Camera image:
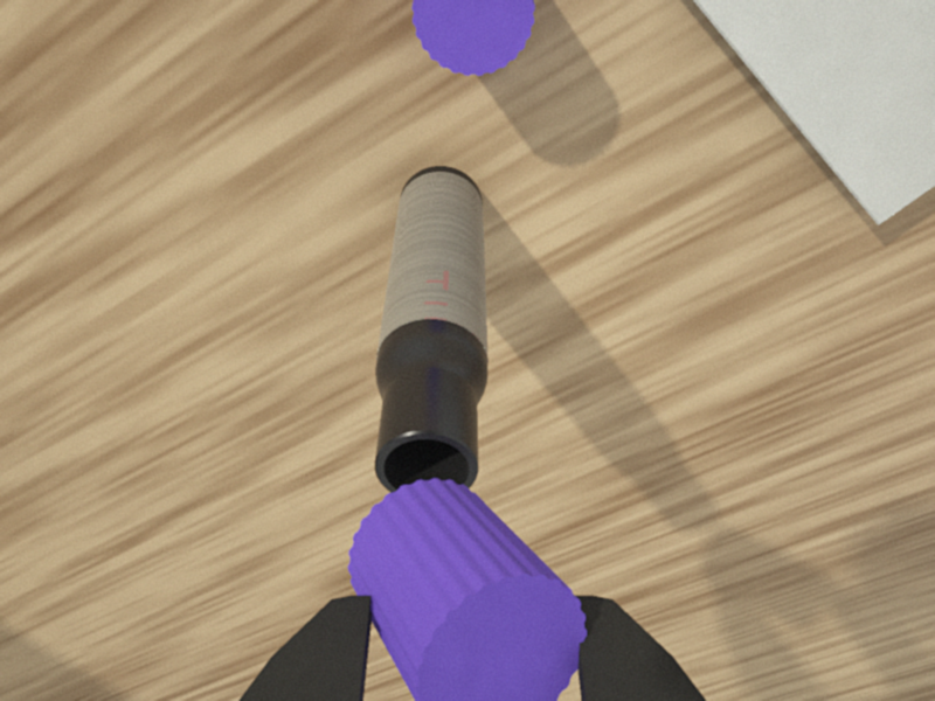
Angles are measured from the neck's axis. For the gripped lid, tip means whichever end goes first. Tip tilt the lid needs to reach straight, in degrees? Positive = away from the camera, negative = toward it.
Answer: -21.9°
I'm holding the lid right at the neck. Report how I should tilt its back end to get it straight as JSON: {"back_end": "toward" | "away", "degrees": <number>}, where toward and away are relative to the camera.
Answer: {"back_end": "away", "degrees": 21.9}
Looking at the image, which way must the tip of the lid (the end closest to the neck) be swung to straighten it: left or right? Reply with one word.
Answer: right
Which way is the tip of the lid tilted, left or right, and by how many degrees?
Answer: Left, 23.1 degrees
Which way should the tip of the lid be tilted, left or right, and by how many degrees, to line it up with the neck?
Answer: Right, 23.1 degrees
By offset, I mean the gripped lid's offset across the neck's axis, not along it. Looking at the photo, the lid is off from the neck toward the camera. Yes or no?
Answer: No
